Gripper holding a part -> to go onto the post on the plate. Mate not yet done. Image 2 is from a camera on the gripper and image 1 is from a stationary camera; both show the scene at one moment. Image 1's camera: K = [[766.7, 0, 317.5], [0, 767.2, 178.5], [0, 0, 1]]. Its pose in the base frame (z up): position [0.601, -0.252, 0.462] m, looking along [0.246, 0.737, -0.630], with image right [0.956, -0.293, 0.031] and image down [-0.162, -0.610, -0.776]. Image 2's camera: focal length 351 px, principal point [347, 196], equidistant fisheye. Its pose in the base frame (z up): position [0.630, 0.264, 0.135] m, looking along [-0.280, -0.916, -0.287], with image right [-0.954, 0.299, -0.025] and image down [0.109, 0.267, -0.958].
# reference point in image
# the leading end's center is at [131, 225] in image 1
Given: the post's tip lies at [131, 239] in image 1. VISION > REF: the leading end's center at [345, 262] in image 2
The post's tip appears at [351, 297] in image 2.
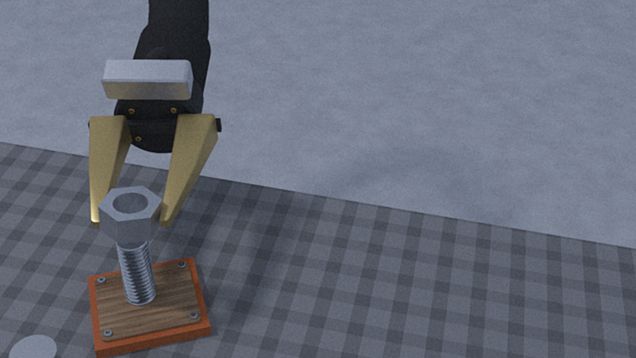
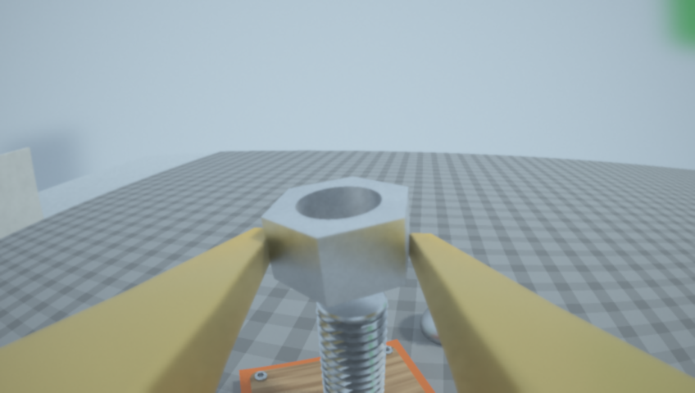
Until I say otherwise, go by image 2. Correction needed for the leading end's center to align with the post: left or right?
right
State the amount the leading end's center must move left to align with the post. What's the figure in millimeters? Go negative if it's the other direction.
-2
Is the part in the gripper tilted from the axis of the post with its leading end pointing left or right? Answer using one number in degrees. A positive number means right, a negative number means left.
4
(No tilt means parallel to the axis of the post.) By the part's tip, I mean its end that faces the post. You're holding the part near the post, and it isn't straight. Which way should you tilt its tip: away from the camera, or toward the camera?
toward
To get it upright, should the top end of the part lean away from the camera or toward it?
away
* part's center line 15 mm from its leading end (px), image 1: [130, 209]
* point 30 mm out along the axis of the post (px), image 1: [126, 208]
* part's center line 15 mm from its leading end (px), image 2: [340, 218]
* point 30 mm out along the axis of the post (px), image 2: [349, 210]
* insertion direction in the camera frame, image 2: [0.02, 0.96, 0.29]
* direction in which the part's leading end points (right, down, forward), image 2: [0.09, 0.93, 0.36]
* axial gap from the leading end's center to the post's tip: 13 mm
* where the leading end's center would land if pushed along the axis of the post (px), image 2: [346, 298]
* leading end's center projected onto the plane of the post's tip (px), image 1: [134, 239]
